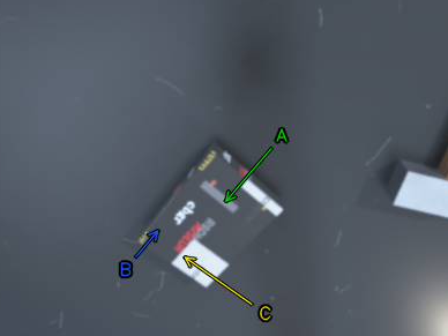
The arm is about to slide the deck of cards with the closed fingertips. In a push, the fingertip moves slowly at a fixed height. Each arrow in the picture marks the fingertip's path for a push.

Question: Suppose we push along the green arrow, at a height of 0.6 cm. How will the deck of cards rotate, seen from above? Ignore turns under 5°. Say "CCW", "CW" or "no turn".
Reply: no turn
